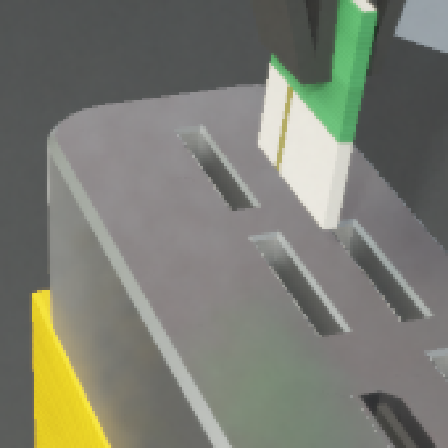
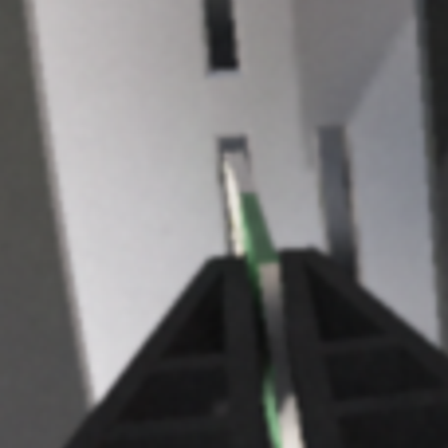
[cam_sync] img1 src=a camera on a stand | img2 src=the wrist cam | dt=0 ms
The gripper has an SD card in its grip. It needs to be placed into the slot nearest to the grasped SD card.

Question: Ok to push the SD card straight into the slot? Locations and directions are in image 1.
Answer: No. Tilt the SD card's rear end 4 deg left, pivoting on its leading end. Move the SD card 2 mm right and 4 mm towards the camera. Then slide it straight in.
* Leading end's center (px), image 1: (295, 185)
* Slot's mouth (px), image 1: (298, 281)
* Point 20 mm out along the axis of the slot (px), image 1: (309, 161)
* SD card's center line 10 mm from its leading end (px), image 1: (306, 123)
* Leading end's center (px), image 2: (244, 247)
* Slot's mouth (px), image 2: (243, 232)
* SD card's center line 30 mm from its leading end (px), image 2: (279, 364)
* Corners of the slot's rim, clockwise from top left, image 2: (217, 140), (246, 137), (268, 320), (240, 323)
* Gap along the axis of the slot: 14 mm
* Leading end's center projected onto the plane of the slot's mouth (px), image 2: (240, 204)
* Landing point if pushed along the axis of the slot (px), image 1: (288, 267)
